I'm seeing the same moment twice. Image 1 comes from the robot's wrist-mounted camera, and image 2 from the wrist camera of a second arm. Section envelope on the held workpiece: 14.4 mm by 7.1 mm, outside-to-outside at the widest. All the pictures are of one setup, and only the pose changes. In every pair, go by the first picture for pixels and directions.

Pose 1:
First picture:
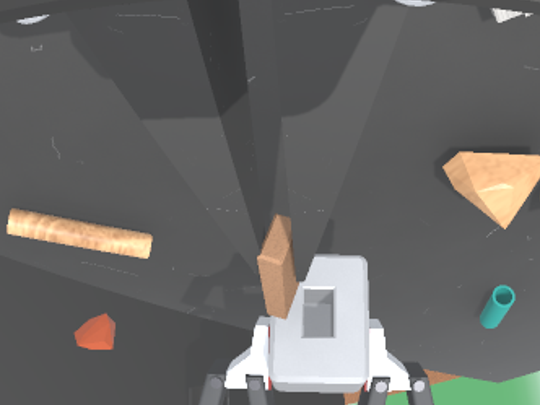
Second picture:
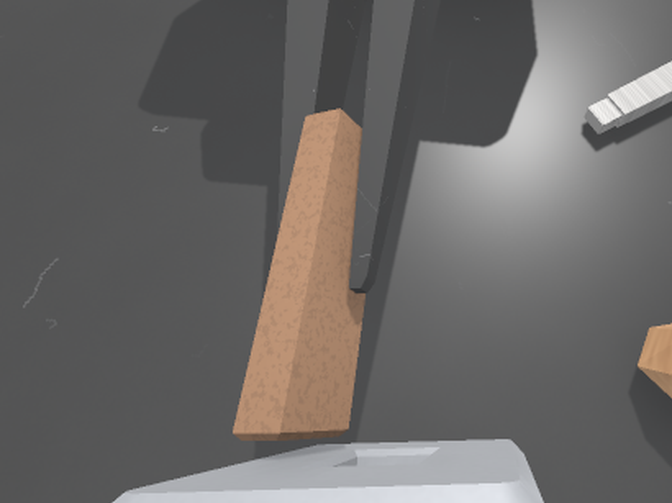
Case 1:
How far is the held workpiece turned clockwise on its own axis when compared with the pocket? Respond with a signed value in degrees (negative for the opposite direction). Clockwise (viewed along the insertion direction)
17.1
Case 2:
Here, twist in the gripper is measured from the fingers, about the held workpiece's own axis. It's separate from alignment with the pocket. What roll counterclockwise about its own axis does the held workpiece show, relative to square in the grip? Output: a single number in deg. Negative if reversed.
-17.1
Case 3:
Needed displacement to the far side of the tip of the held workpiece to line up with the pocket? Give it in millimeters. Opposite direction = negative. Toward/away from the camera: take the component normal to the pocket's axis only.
-4.4
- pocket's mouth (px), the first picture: [318, 311]

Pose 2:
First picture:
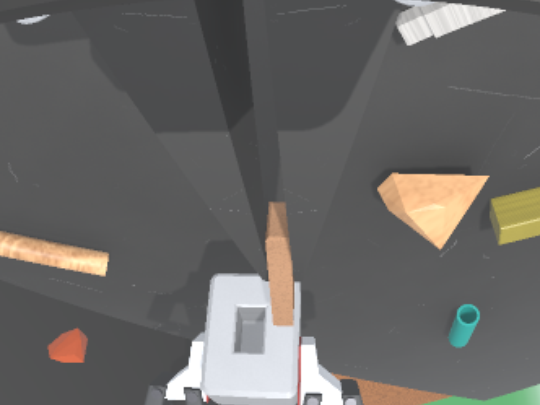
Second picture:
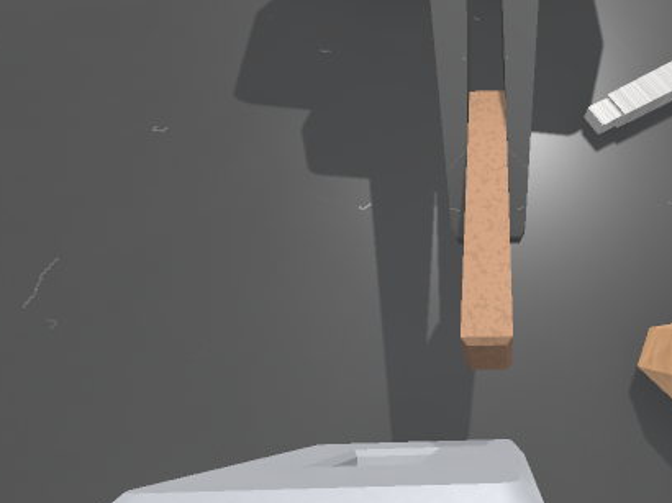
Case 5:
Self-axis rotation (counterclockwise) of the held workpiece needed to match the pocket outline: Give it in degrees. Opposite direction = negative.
0.0
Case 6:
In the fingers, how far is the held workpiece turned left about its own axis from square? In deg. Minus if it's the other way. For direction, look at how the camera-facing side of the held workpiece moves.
0.0
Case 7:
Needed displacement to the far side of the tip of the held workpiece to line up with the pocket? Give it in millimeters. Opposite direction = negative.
-0.5
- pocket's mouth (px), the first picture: [249, 329]
